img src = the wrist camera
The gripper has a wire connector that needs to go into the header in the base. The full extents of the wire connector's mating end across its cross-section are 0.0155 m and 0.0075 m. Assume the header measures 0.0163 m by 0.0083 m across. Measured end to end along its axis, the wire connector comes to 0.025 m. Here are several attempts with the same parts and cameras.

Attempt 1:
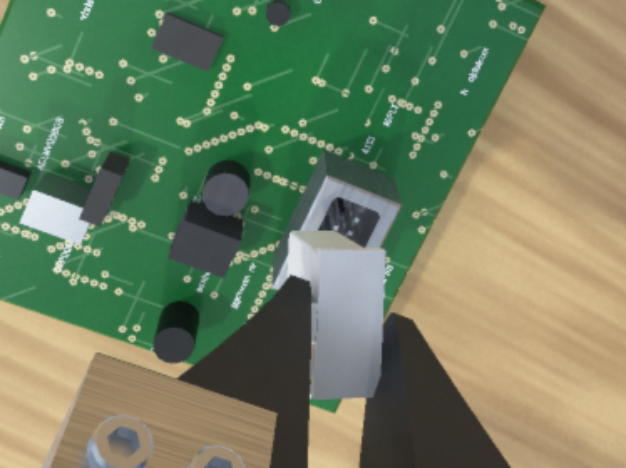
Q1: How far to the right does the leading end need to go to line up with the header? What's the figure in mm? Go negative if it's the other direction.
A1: 4.4
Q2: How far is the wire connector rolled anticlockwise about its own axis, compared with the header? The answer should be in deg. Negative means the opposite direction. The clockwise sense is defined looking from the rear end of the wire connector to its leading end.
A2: 19.4
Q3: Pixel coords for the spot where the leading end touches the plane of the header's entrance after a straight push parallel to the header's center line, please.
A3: (309, 254)
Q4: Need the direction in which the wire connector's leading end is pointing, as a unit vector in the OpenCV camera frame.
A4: [-0.25, 0.11, 0.96]

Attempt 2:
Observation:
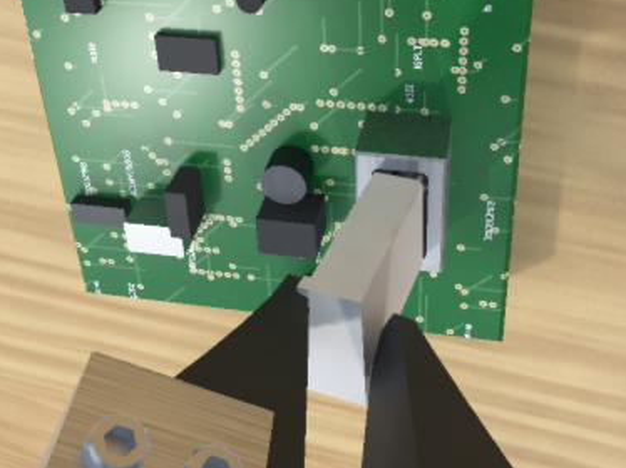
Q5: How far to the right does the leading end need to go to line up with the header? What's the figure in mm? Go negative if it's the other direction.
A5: 0.0
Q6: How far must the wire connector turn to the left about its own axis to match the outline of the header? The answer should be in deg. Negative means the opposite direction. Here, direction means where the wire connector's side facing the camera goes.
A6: -1.4
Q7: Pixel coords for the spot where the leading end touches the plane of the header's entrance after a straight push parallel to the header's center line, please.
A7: (399, 214)
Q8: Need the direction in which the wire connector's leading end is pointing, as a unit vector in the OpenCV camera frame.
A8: [0.34, -0.43, 0.84]

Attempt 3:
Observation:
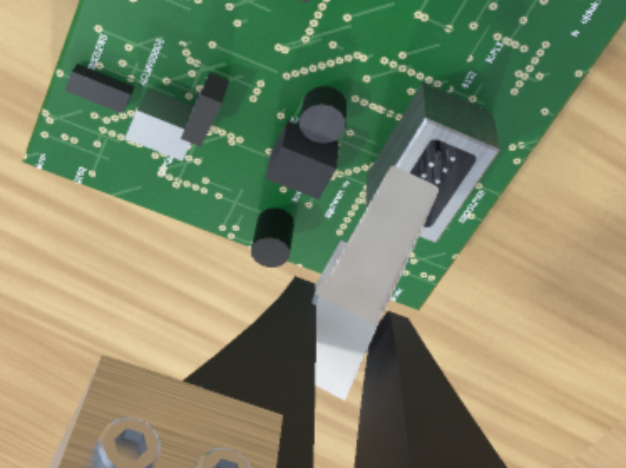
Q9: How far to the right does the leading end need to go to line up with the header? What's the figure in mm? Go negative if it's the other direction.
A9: 4.6
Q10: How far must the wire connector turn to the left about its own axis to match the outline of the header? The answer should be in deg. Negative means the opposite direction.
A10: -10.4
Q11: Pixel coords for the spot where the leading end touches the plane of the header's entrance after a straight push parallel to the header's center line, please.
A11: (400, 164)
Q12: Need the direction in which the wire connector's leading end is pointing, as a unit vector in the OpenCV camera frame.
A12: [0.37, -0.50, 0.79]

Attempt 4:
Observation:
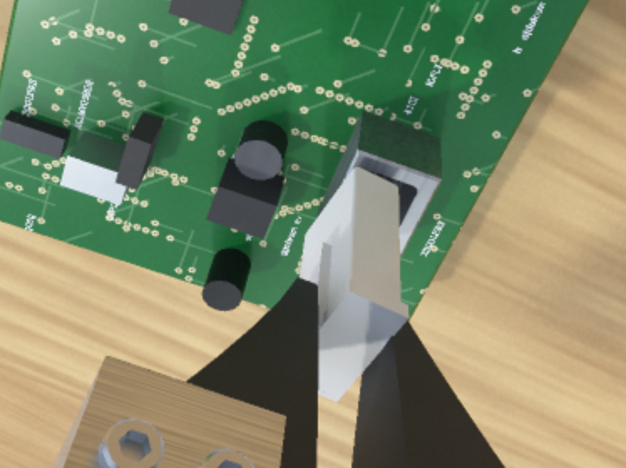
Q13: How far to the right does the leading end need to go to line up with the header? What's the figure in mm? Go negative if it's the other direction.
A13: 3.5
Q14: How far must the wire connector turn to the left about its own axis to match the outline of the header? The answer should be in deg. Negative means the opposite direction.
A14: 9.9
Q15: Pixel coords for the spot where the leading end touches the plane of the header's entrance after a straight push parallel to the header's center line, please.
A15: (351, 205)
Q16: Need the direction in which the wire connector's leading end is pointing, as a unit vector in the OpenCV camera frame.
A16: [0.02, -0.46, 0.89]

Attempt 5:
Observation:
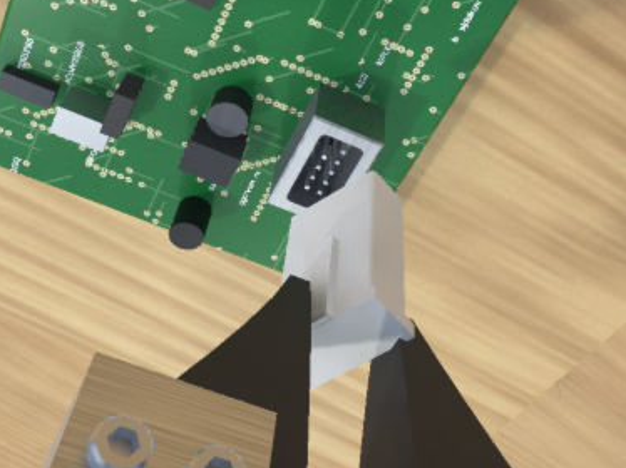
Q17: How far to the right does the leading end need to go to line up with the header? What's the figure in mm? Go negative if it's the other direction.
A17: -4.2
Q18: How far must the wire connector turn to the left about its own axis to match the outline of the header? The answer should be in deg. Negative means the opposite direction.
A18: 27.5
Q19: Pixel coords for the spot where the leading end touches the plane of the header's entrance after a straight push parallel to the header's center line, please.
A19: (353, 128)
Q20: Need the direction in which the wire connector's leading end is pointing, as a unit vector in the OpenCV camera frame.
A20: [0.02, -0.46, 0.89]

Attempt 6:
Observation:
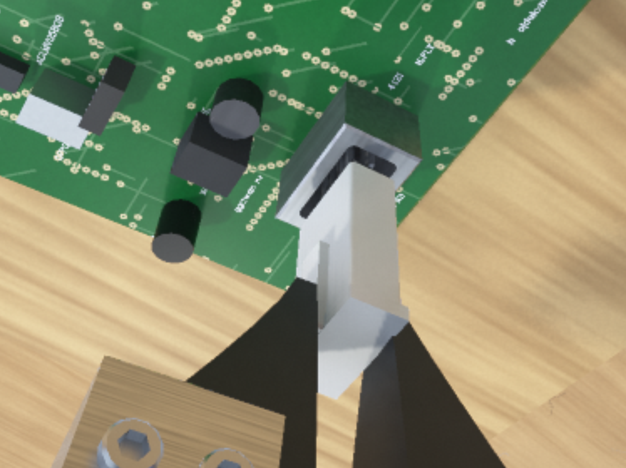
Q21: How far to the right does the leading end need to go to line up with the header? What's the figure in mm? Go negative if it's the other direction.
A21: 0.0
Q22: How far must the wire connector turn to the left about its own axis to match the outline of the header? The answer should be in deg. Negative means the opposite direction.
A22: 0.0
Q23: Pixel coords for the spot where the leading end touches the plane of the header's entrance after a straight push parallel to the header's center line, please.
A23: (346, 191)
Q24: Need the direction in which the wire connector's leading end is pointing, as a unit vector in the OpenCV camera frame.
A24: [-0.01, -0.51, 0.86]

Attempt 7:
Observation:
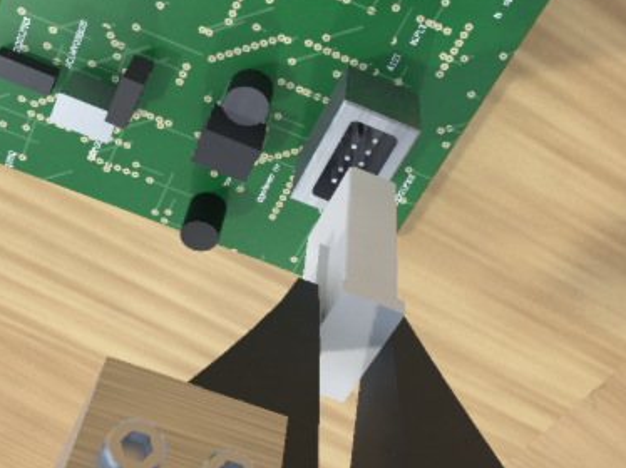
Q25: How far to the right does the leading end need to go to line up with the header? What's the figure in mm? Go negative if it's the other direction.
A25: 0.0
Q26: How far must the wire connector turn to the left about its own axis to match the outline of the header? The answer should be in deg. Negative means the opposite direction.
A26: 0.0
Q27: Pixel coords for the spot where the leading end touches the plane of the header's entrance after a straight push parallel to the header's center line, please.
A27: (354, 166)
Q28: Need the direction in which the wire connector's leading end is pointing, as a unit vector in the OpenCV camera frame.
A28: [0.02, -0.46, 0.89]

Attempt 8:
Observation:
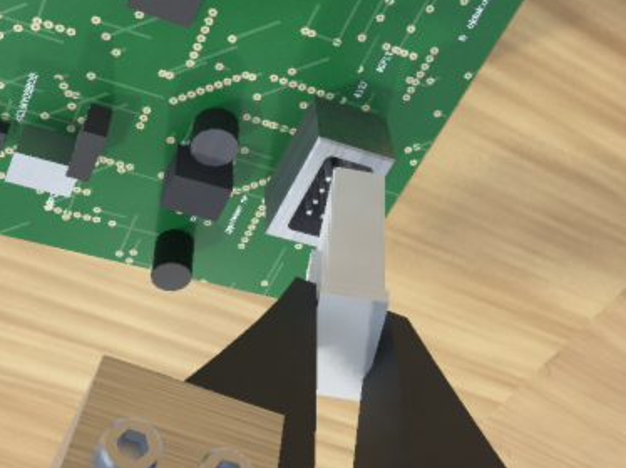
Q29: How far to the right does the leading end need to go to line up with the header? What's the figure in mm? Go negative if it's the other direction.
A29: -2.9
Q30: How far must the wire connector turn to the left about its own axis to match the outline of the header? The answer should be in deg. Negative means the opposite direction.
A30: -15.1
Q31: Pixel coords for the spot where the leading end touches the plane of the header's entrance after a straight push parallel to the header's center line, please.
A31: (345, 174)
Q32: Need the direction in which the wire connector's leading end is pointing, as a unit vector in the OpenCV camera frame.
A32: [0.02, -0.46, 0.89]
